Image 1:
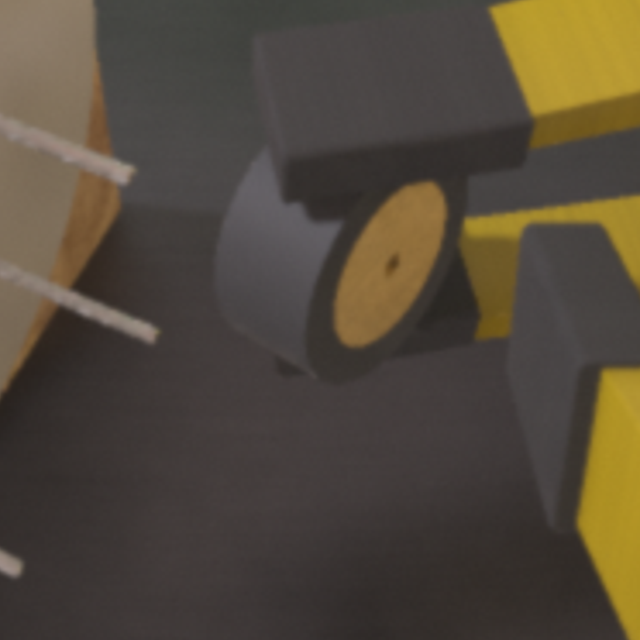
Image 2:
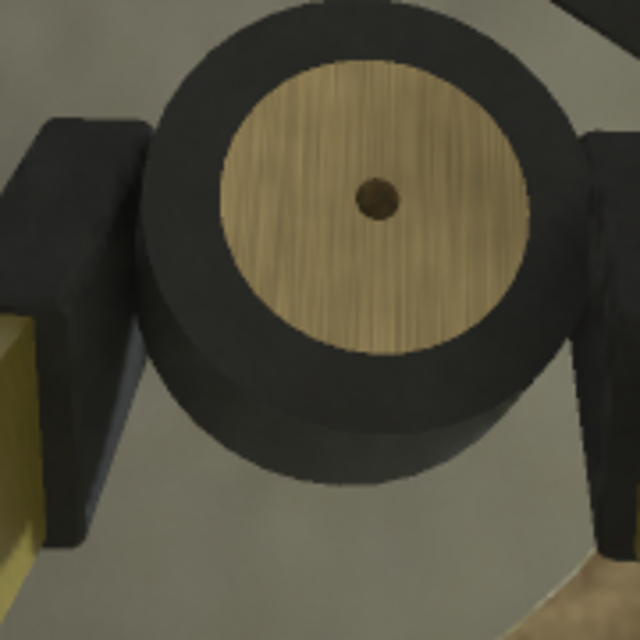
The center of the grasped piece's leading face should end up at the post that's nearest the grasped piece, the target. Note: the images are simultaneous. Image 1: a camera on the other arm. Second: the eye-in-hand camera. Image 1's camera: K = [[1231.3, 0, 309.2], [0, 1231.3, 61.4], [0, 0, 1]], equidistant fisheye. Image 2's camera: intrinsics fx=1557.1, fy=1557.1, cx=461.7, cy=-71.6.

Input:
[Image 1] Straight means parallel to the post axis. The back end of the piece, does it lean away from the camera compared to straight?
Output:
No
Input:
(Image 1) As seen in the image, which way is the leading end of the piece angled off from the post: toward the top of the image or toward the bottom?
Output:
top
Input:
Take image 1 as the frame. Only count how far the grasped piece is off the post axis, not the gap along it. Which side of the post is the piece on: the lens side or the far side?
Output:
the far side
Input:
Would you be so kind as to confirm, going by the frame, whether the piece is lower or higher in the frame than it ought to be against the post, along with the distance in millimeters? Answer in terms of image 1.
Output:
Higher, 4 mm
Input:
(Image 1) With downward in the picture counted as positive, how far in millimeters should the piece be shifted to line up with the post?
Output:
+4 mm
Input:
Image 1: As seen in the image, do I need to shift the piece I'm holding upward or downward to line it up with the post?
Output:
downward
